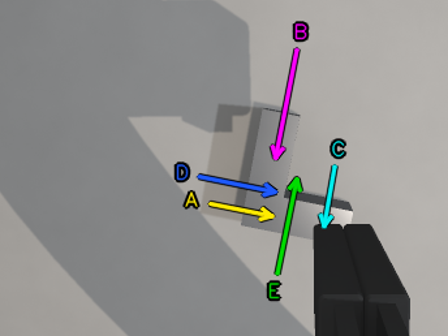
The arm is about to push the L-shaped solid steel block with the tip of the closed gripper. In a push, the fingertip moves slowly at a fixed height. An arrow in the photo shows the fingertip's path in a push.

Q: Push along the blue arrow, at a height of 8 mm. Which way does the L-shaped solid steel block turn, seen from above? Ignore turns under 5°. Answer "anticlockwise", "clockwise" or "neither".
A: anticlockwise
